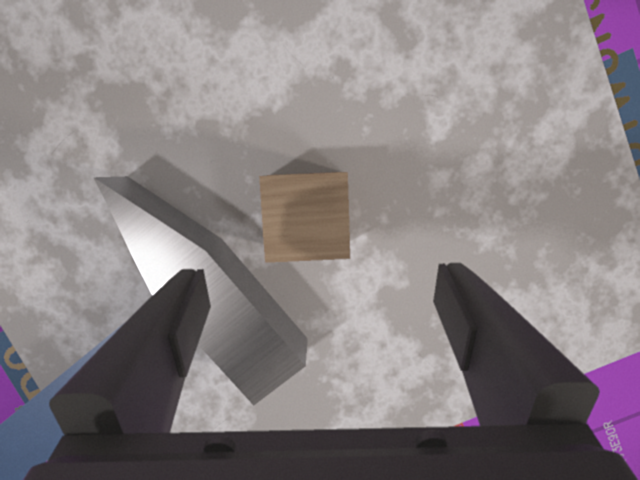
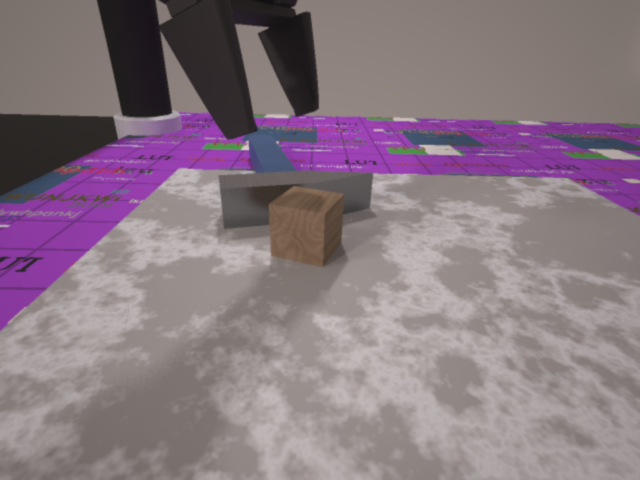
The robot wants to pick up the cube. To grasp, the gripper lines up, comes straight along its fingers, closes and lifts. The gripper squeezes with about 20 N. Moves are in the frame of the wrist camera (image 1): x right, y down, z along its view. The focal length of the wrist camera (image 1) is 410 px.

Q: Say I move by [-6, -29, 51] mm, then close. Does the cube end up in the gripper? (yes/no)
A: yes

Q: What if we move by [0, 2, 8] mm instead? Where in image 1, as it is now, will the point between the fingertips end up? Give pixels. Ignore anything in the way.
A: [321, 288]

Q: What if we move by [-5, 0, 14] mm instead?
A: [307, 280]

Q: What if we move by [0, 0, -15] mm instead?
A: [321, 291]

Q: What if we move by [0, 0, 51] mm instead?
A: [321, 271]

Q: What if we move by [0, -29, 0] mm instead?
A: [322, 187]

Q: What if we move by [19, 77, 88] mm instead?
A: [357, 417]
